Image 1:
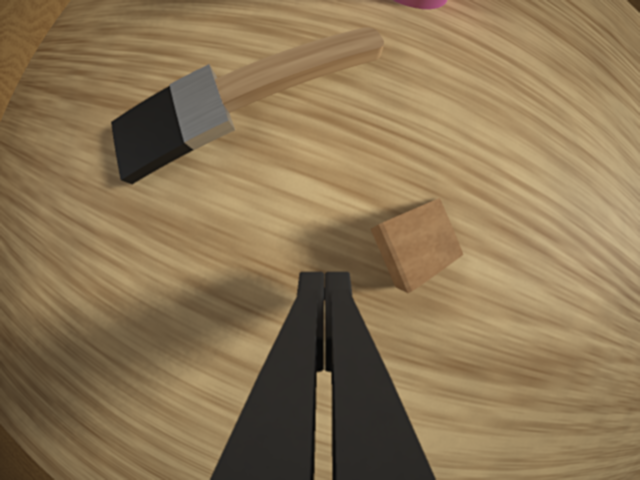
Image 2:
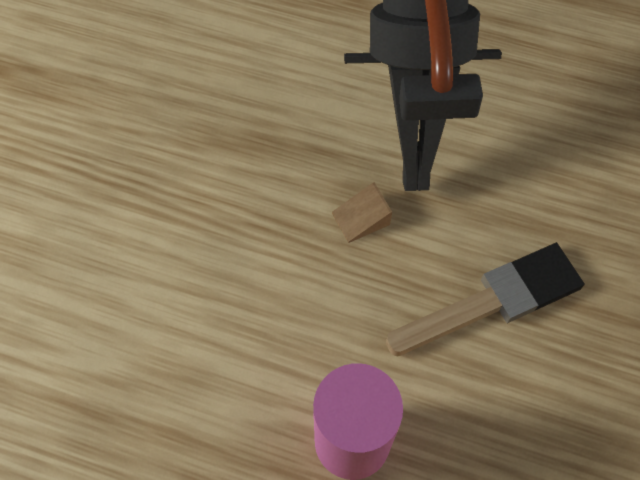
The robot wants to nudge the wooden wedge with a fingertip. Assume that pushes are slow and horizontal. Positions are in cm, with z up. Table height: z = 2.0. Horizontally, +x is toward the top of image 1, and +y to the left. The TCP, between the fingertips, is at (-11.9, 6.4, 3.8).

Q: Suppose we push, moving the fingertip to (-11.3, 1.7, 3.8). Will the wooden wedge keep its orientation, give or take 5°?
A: No.

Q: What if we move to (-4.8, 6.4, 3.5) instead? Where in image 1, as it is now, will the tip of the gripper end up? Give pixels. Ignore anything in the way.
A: (324, 136)
